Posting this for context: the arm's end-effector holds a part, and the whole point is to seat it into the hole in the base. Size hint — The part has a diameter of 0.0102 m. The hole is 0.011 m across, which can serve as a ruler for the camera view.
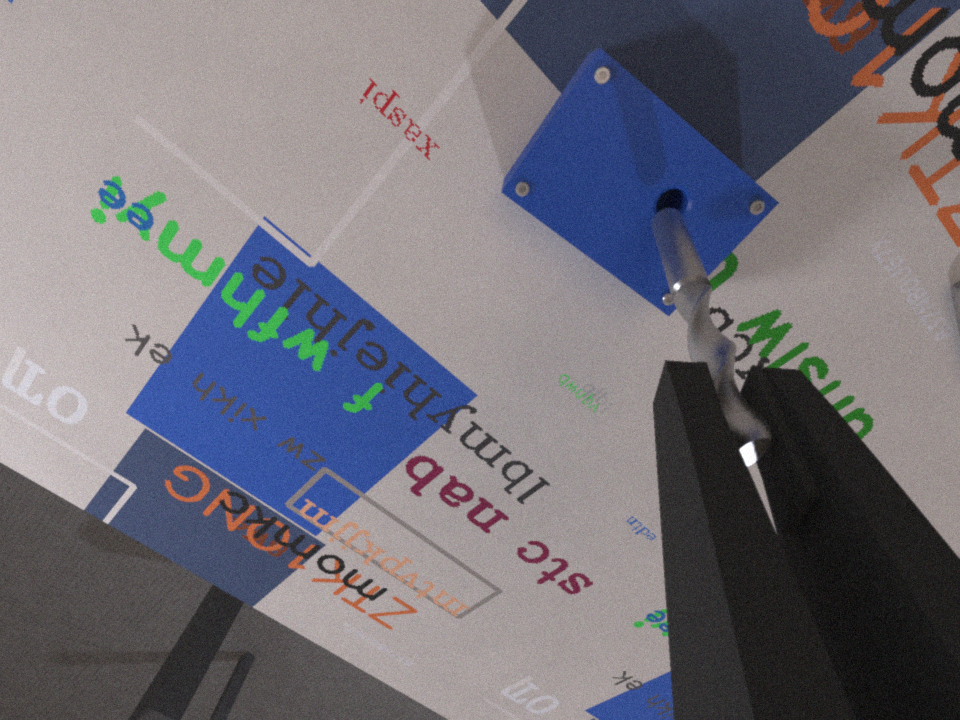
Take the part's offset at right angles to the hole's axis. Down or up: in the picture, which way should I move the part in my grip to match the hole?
up
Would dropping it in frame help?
No
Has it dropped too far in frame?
Yes
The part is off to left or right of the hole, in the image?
Left
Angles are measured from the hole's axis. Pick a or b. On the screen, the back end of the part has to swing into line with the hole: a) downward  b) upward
b
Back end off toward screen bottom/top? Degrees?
Toward screen bottom, 11°
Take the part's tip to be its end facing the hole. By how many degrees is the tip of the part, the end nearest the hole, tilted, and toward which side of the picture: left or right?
3° to the right
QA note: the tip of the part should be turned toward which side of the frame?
Left
